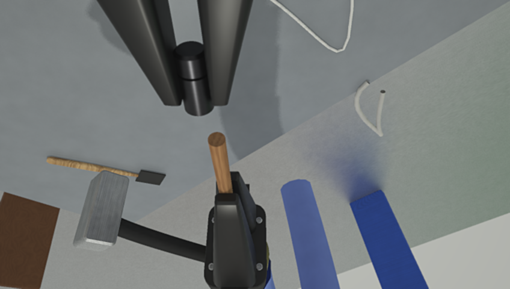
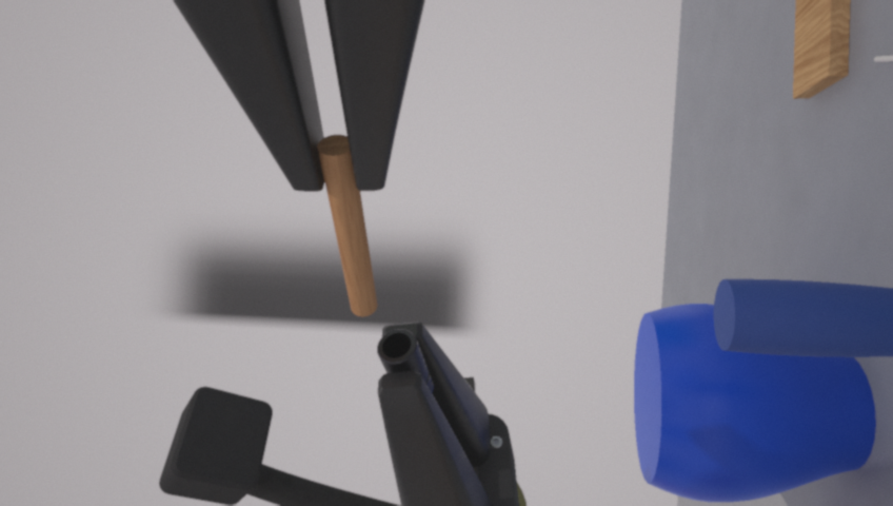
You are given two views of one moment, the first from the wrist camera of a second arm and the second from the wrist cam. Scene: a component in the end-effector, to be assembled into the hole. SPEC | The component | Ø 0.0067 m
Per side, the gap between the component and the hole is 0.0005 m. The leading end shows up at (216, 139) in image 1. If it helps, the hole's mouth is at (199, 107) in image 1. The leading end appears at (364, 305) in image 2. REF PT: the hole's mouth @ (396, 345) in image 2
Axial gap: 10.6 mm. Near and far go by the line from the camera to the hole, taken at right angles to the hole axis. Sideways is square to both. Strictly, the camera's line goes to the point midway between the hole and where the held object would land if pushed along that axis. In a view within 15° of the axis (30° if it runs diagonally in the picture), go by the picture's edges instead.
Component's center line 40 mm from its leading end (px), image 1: (224, 185)
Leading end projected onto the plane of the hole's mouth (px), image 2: (375, 329)
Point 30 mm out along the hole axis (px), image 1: (208, 159)

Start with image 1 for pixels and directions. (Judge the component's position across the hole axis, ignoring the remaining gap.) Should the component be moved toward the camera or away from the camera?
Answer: away from the camera

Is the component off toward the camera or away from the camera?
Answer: toward the camera
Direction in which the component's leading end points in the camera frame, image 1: [0.00, -0.54, -0.84]

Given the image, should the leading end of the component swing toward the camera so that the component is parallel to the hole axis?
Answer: No

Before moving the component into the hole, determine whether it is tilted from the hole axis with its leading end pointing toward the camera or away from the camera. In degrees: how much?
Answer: Toward, 9 degrees

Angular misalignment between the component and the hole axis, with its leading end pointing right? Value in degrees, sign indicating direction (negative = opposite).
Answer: -2
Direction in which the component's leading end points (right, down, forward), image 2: [0.00, 0.68, 0.74]
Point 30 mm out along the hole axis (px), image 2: (365, 271)
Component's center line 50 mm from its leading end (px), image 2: (335, 146)
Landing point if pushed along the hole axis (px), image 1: (213, 118)
